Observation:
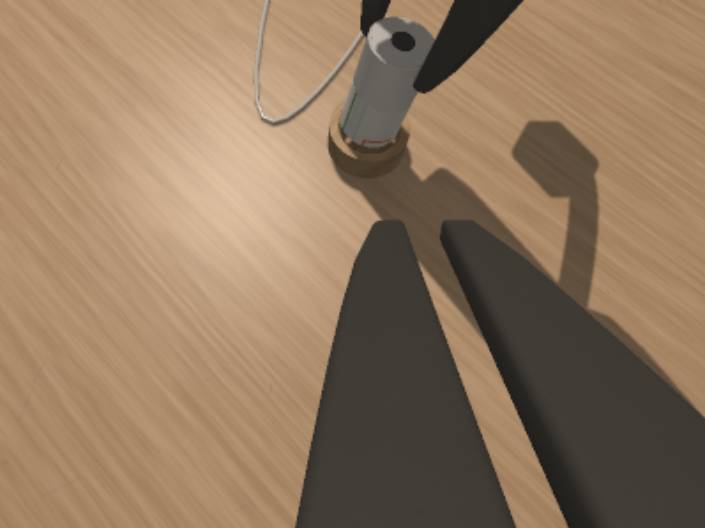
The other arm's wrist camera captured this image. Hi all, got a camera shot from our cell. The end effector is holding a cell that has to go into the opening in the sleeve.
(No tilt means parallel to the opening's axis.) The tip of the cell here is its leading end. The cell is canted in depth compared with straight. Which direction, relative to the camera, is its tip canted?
Toward the camera
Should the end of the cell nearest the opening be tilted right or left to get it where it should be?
right
